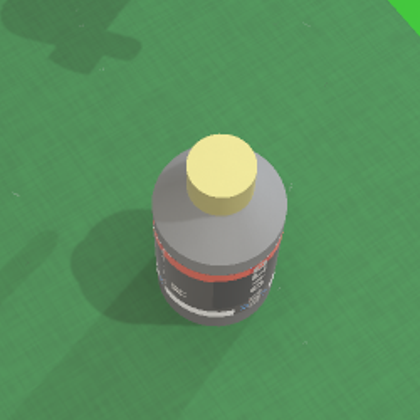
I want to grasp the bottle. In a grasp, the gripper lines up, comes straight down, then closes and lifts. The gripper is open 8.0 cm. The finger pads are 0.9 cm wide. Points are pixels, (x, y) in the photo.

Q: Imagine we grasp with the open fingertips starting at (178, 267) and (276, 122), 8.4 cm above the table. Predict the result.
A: It's held firmly, and lifts cleanly.
